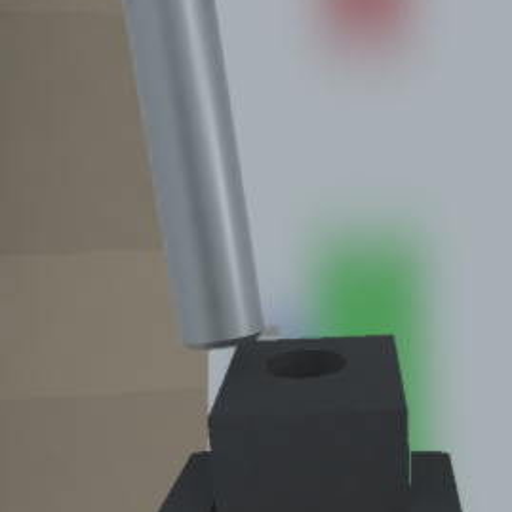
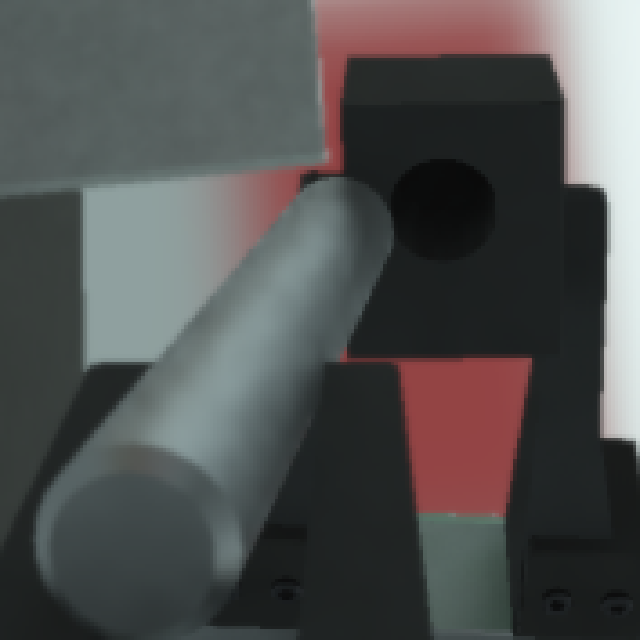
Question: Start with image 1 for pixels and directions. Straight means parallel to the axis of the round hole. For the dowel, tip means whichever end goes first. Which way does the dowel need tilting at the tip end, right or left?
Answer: Left
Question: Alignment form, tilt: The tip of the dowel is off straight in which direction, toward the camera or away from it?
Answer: The tip is off straight by 9° toward the camera.
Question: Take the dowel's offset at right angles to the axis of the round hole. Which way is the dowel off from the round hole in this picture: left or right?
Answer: left
